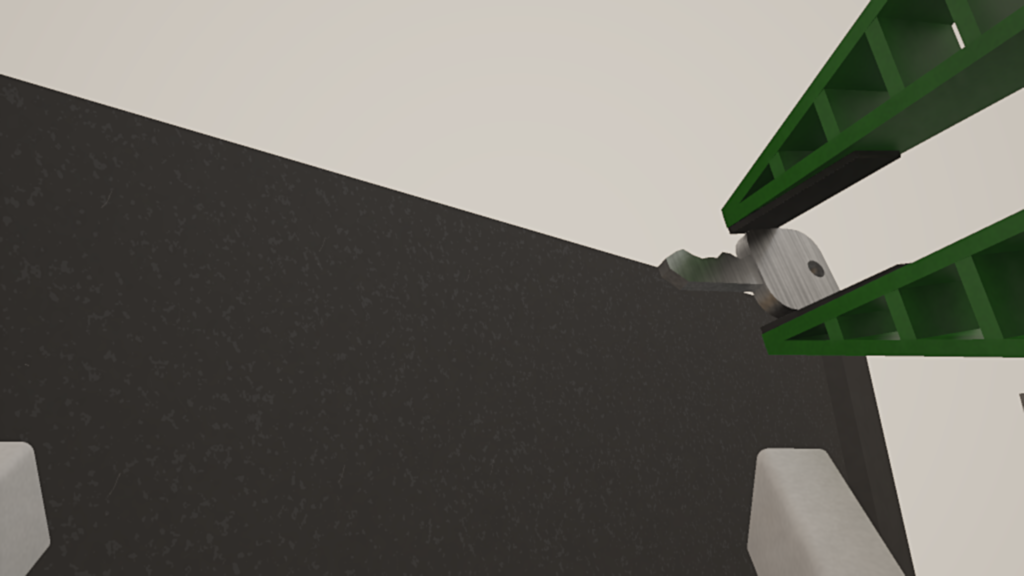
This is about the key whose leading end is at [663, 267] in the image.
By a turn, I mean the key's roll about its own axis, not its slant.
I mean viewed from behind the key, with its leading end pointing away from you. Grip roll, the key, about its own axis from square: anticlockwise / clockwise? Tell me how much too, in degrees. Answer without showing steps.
clockwise, 13.2°
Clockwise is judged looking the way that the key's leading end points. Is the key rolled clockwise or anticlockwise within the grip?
clockwise
